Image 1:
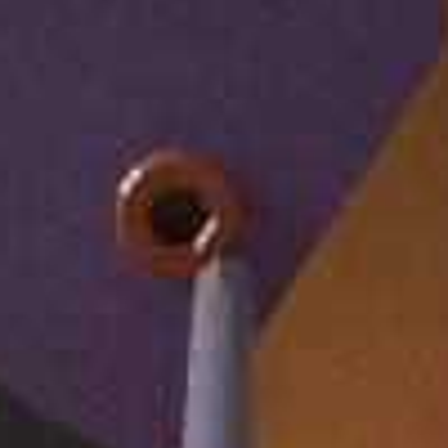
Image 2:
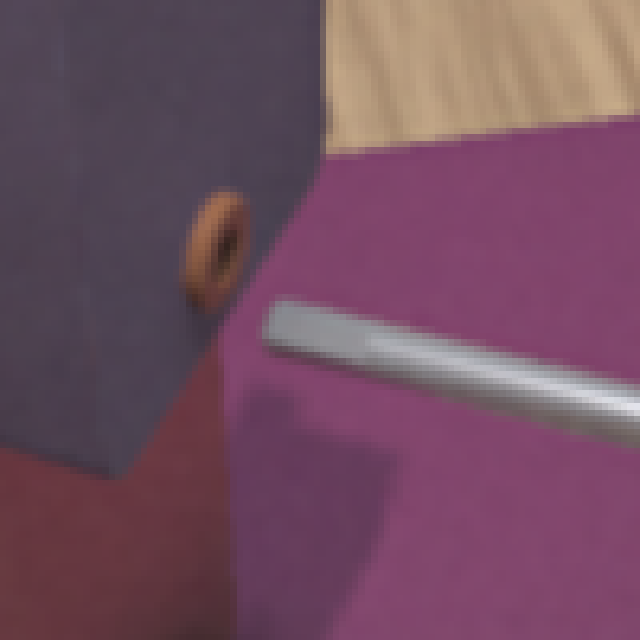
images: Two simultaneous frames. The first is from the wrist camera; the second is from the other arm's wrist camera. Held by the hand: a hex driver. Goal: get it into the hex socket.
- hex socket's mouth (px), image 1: (179, 218)
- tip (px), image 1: (225, 284)
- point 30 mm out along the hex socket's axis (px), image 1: (172, 322)
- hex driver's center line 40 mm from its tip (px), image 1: (220, 426)
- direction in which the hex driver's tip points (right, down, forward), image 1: [0.01, -0.41, 0.91]
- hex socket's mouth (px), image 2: (227, 255)
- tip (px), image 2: (271, 326)
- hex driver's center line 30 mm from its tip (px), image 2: (586, 404)
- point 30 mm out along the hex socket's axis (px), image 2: (540, 342)
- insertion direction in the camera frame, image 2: [-0.93, -0.25, 0.27]
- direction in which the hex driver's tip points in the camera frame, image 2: [-0.94, -0.22, 0.27]
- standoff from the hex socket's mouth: 5 mm
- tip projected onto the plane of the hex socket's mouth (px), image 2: (223, 312)
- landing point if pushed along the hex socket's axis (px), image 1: (226, 267)

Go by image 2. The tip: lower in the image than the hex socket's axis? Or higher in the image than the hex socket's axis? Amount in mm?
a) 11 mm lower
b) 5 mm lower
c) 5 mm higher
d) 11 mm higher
b

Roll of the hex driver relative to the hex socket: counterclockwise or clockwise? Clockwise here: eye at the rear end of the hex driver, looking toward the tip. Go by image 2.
clockwise

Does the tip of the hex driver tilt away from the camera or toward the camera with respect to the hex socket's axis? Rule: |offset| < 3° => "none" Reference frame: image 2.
none

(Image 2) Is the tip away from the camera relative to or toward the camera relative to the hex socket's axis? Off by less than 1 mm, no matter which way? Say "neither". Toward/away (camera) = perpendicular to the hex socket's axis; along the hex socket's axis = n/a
away

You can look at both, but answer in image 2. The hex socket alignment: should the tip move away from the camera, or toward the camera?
toward

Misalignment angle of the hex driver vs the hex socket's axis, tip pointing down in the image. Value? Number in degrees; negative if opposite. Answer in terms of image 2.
2

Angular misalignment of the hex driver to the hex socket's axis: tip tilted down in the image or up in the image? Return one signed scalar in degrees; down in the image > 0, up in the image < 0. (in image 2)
2

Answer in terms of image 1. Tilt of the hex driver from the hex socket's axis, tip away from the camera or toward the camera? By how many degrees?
away, 2°

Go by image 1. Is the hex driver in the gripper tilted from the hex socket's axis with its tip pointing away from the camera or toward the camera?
away
